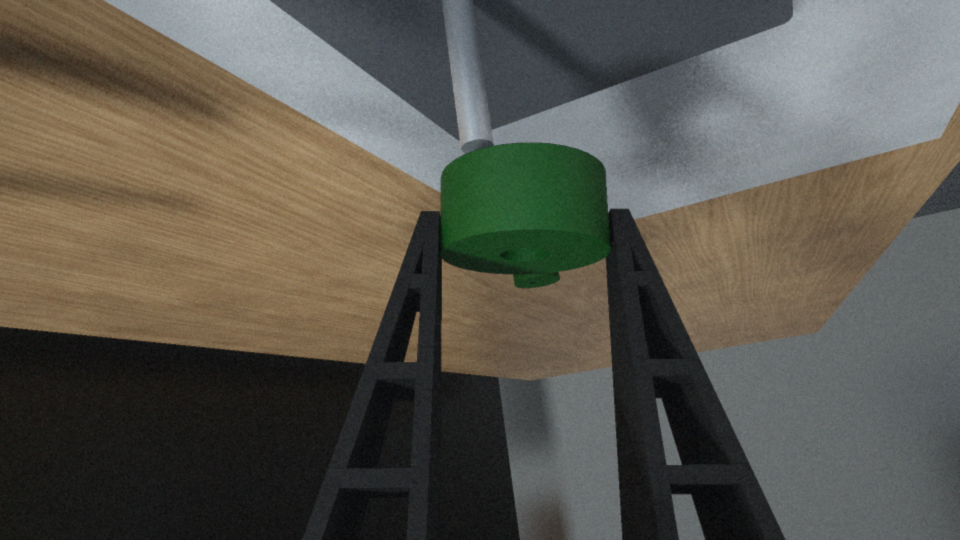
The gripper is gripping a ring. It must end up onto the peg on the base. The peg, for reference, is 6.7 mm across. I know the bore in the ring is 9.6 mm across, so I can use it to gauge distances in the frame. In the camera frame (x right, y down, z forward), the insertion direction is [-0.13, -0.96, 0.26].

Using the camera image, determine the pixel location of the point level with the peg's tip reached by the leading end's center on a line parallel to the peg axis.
(517, 141)
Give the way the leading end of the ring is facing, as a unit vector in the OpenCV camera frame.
[-0.01, -0.97, 0.24]
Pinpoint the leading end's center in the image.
(522, 177)
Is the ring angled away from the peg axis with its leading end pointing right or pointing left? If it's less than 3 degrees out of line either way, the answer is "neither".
right
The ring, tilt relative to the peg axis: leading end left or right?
right
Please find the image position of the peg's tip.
(477, 147)
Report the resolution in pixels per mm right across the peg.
4.9
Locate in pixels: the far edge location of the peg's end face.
(479, 154)
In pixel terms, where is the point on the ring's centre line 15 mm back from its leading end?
(524, 250)
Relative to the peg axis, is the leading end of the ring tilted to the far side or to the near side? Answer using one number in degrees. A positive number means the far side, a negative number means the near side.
-1
